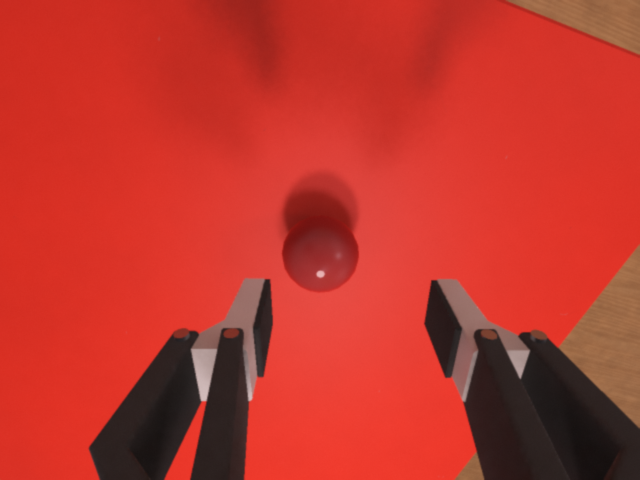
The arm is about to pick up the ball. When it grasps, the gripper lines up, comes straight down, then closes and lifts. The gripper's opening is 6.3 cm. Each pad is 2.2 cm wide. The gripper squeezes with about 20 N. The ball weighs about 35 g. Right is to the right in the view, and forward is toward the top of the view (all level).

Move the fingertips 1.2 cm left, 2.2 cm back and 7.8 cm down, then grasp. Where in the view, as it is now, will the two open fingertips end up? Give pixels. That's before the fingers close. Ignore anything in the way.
(269, 255) and (370, 256)

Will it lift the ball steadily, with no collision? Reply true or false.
true

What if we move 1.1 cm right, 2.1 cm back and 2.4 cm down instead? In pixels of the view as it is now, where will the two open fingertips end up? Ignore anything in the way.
(303, 307) and (431, 307)

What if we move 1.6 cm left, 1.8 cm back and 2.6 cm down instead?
(247, 301) and (375, 301)

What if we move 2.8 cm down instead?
(278, 266) and (411, 266)

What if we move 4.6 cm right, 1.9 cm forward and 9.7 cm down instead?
(363, 183) and (465, 184)

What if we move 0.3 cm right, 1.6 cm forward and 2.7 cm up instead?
(268, 309) and (464, 310)

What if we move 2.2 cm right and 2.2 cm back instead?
(325, 342) and (470, 343)

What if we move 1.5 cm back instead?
(274, 330) and (422, 331)
